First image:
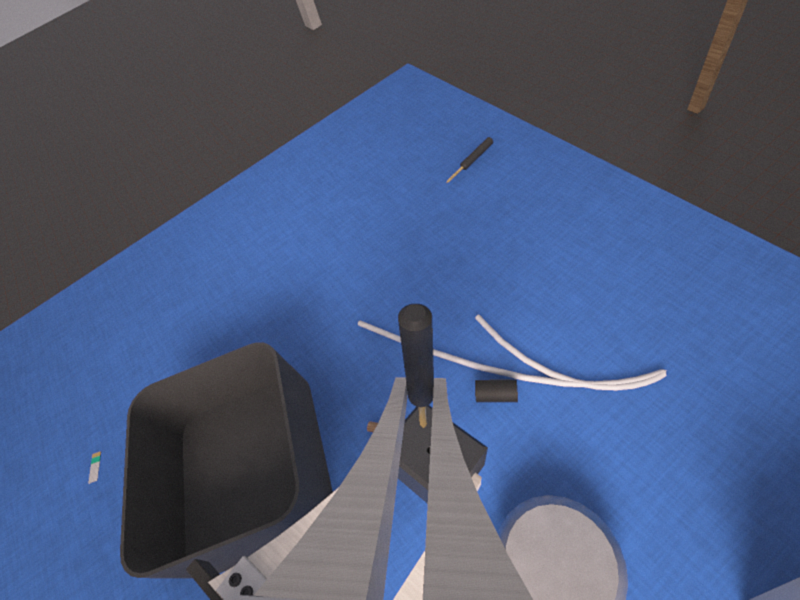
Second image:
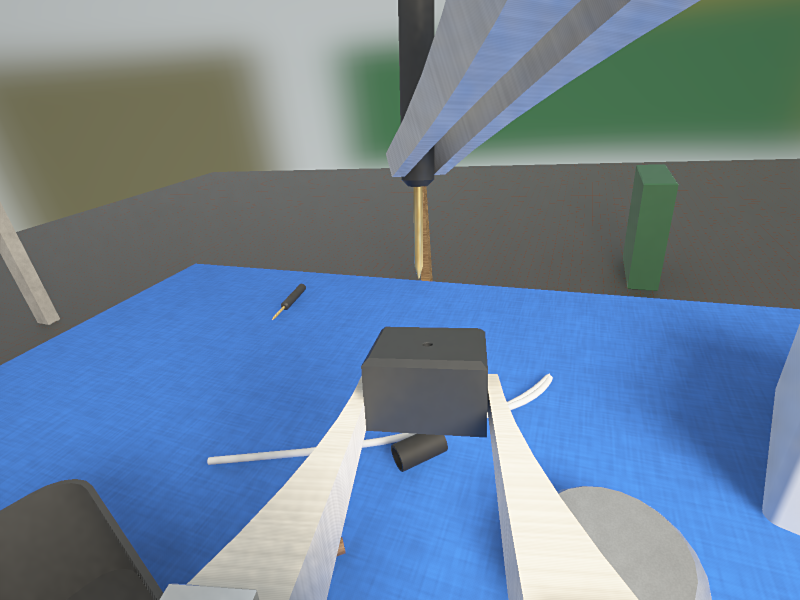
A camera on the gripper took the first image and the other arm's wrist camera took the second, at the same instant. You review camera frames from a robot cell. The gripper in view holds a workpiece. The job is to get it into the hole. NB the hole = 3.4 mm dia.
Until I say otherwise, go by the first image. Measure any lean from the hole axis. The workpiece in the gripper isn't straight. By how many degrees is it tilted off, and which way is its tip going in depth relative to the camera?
2°, tip away from the camera
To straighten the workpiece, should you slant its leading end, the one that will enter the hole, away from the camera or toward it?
toward
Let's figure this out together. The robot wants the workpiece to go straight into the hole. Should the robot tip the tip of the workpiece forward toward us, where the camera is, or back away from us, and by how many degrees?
Forward toward us, 2 degrees.
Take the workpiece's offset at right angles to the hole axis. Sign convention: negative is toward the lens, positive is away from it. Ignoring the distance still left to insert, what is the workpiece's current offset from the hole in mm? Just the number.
0.9
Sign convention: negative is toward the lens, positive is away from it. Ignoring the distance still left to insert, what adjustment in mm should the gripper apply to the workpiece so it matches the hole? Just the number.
-0.9
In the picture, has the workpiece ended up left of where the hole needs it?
Yes
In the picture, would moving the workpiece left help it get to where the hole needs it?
No
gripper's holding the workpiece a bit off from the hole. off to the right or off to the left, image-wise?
to the left
